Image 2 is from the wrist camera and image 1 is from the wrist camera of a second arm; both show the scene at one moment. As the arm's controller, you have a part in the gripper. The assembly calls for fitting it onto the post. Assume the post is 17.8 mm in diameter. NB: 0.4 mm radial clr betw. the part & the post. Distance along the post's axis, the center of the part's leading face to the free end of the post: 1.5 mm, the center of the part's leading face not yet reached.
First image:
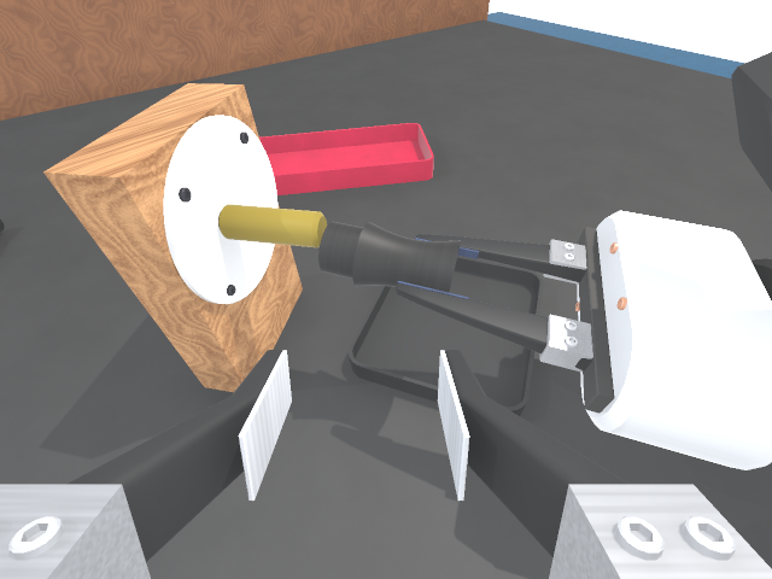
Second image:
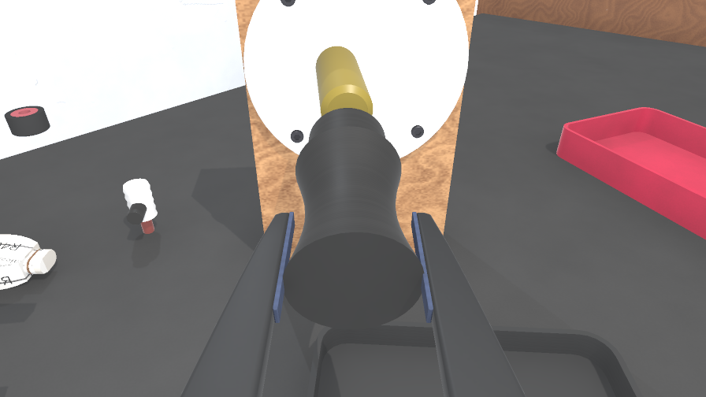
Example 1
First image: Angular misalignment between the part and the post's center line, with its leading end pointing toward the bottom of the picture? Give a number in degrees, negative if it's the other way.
-6
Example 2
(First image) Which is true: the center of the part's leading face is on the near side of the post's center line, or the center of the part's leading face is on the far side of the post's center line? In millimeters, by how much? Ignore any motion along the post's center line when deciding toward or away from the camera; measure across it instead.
6.3 mm to the far side
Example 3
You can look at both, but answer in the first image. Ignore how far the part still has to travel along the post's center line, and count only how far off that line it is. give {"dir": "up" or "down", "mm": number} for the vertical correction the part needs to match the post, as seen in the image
{"dir": "up", "mm": 8.0}
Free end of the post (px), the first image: [322, 230]
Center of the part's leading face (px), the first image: [328, 246]
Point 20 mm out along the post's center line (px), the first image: [361, 233]
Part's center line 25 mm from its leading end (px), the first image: [375, 257]
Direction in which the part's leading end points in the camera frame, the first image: [-0.96, -0.22, 0.16]
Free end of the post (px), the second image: [347, 112]
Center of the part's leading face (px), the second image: [347, 142]
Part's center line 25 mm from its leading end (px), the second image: [349, 185]
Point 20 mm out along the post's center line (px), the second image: [353, 138]
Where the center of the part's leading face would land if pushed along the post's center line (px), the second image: [346, 140]
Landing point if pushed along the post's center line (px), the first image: [325, 246]
